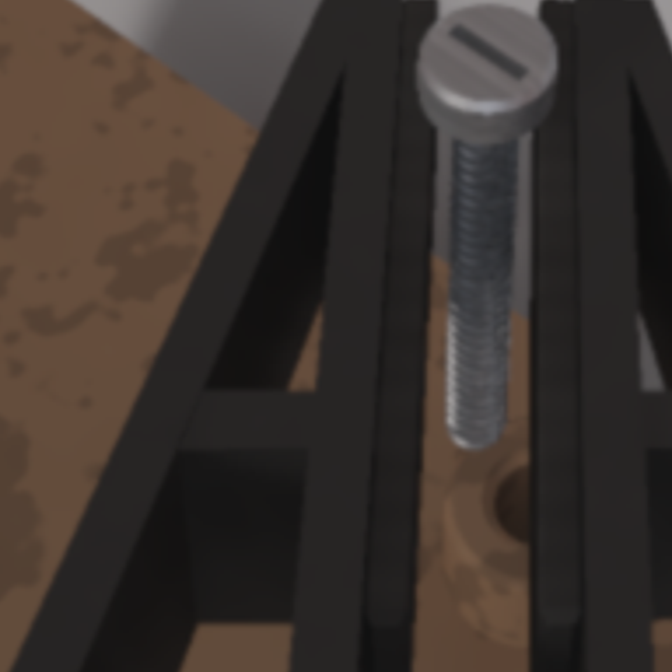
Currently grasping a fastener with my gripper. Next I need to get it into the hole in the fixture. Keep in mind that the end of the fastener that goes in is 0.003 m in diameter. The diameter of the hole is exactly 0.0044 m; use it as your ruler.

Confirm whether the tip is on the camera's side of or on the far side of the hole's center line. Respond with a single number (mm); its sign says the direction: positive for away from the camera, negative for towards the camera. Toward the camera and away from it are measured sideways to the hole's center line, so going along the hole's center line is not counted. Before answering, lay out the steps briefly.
Tip at [476, 423], hole at [538, 496]
Gap along the axis ≈ 6.3 mm
Pushed straight in, it lands at [474, 498]
Its miss has a component of 2.9 px towards the camera
Scale that way ≈ 18.75 px/mm
Offset = 2.9 / 18.75 = 0.2 mm
Answer: -0.2
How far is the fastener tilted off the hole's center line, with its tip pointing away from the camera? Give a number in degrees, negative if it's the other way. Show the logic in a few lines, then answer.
If it were straight, the fastener would be seen about 33° from end-on
It's seen about 31° from end-on
Its rear end leans 33 - 31 = 2° towards the camera, so its tip points away from the camera
Answer: 2
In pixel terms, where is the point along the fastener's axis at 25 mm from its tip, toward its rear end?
[487, 87]
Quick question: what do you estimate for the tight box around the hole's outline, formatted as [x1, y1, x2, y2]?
[494, 455, 582, 538]
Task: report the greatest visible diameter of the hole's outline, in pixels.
88 px
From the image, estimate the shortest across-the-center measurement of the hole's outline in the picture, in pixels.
82 px
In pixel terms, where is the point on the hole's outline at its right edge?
[582, 497]
